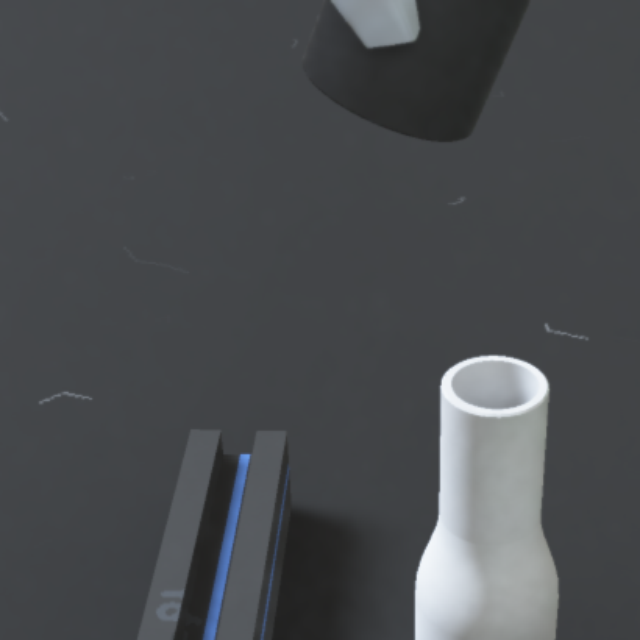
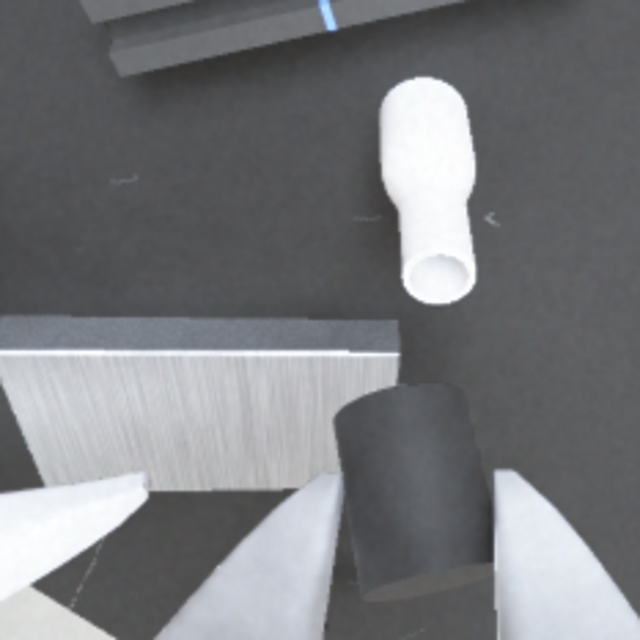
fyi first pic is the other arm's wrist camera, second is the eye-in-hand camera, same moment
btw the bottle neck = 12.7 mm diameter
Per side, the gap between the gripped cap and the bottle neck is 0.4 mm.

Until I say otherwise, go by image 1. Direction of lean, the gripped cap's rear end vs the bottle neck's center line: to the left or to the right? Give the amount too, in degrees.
right, 22°
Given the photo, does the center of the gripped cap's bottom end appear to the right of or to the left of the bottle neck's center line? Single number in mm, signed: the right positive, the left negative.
-12
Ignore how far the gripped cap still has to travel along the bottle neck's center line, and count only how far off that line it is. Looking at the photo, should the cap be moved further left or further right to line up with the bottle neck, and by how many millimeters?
Further right, 12 mm
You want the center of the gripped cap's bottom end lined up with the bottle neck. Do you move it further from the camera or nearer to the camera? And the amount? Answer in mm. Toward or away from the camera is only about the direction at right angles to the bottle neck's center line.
further, 5 mm
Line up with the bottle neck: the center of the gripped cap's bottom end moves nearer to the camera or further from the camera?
further
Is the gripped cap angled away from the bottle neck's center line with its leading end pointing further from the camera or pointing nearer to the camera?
nearer
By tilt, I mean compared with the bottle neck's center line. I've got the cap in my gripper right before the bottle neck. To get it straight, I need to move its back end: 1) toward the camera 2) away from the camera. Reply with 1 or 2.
1
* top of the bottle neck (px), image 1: (495, 384)
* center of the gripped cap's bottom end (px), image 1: (387, 96)
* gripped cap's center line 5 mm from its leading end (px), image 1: (406, 50)
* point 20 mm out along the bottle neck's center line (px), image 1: (501, 232)
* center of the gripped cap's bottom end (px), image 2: (400, 408)
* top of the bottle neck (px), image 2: (439, 277)
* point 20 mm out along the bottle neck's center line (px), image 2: (448, 361)
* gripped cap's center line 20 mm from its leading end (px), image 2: (429, 557)
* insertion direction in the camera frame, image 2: [-0.11, -0.72, 0.68]
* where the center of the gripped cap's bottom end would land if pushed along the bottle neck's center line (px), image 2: (392, 230)
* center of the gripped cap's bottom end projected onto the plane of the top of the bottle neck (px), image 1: (391, 408)
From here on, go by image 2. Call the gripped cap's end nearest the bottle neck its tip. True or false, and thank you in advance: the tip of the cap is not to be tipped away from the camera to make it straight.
False
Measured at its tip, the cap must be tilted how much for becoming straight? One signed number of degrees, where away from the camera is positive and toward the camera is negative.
+21°
